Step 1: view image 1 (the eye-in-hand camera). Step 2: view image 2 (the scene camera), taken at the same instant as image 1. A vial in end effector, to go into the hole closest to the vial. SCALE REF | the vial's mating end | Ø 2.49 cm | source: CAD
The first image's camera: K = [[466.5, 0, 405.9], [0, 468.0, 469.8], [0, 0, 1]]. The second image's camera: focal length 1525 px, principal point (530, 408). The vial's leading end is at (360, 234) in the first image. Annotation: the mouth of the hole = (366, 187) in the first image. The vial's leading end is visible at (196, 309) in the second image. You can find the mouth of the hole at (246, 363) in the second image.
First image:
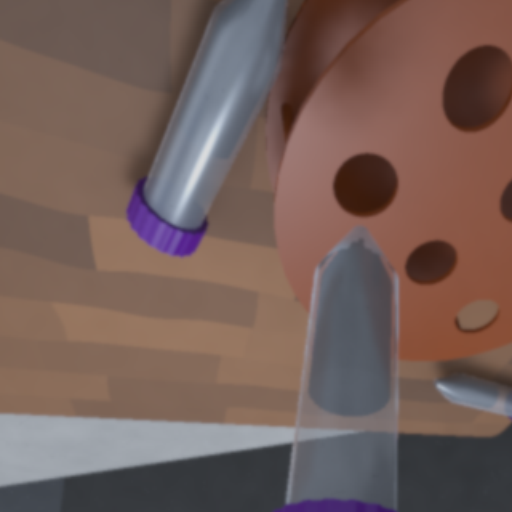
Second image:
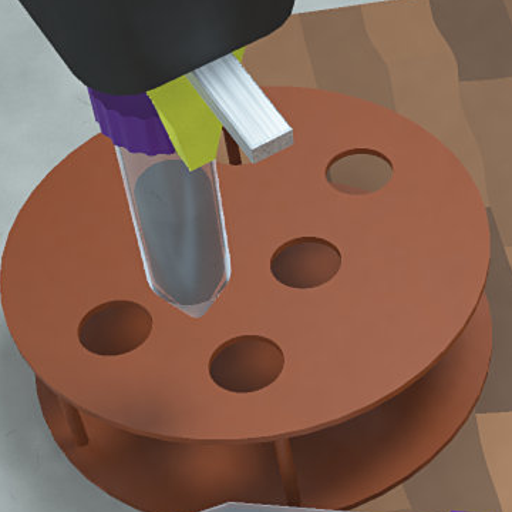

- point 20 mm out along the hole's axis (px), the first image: (374, 222)
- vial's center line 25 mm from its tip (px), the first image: (356, 291)
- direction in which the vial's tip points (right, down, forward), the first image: [0.00, -0.89, 0.45]
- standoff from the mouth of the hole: 44 mm
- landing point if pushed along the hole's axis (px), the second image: (218, 398)
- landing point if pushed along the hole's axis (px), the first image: (341, 148)

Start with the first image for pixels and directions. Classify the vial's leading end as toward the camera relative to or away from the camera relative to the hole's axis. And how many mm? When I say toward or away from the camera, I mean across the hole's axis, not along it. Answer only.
16 mm toward

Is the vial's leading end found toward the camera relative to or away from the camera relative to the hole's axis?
toward

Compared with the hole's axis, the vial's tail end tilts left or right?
left

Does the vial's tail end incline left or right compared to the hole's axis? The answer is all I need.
left

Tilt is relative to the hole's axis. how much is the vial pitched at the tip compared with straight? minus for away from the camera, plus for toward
-4°

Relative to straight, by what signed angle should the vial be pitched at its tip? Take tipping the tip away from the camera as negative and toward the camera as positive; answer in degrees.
+4°

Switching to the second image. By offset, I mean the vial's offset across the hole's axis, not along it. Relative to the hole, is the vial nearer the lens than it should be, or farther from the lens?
Nearer

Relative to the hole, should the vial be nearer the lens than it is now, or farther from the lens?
Farther

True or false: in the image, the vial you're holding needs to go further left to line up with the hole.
False

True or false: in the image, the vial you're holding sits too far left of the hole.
True
